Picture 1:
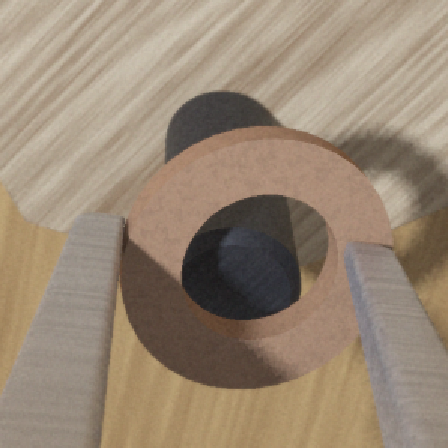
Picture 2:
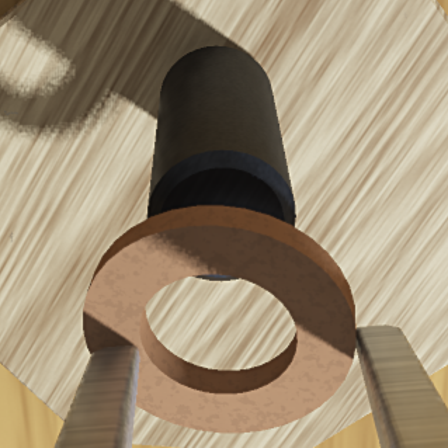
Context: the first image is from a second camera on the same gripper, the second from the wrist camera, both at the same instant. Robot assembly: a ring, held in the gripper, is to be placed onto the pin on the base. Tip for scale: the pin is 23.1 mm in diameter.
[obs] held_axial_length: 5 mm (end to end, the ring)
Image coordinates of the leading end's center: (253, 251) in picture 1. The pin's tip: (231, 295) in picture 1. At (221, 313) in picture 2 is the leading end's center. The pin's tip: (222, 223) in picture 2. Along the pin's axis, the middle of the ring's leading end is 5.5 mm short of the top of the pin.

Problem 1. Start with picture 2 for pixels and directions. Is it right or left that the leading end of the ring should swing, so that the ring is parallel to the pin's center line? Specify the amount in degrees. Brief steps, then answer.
Leading end at (221, 313)
10 mm back along its center line: (214, 361)
If it were straight, that would be at (223, 354)
The difference has a component of 9.4 px left
At about 7.01 px/mm, that's 9.4 / 7.01 = 1.3 mm
Its back end leans asin(1.3 / 10) = 7° that way, so its leading end points right
So: 7 degrees left
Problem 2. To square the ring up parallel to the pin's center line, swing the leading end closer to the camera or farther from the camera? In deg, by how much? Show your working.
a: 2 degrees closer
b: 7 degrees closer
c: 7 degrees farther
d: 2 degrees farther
If it were straight, the ring would be seen about 35° from end-on
It's seen about 42° from end-on
Its back end leans 42 - 35 = 7° farther from the camera, so its leading end points closer to the camera
So: c
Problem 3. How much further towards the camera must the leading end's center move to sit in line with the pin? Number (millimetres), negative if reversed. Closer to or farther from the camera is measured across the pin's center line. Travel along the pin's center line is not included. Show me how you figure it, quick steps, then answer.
Picture 2: leading end at (221, 313), pin at (222, 223)
Picture 1: leading end at (253, 251), pin at (231, 295)
Let g be the gap along the axis, d the offset away from picture 2's camera, and s the offset to the right in picture 2
s ≈ -0.6 mm
In picture 2 it looks 13.6 mm out along the axis: 0.49 g + 0.87 d = 13.6
In picture 1 it looks -6.1 mm out along the axis: 0.61 g - 0.77 d - 0.2 s = -6.1
Solving: g = 5.6 mm, d = 12.5 mm
So: +12.5
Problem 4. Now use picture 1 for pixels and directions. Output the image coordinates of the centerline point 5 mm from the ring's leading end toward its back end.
(261, 268)
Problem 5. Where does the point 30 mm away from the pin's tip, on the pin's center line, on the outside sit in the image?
(241, 442)
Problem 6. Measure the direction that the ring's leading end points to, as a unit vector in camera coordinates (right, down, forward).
[-0.21, -0.25, 0.94]
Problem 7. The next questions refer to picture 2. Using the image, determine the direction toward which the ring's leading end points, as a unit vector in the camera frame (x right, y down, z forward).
[0.08, -0.49, 0.87]
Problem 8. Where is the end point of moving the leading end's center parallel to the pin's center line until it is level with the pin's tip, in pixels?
(221, 293)
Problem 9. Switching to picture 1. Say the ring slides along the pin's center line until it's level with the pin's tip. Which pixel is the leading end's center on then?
(251, 230)
